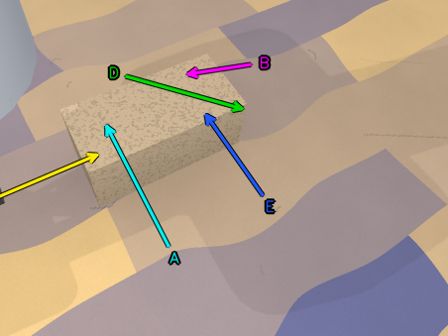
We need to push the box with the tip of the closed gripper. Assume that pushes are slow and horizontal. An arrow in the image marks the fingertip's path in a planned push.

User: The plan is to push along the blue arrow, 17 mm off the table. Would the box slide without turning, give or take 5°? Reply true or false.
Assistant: false
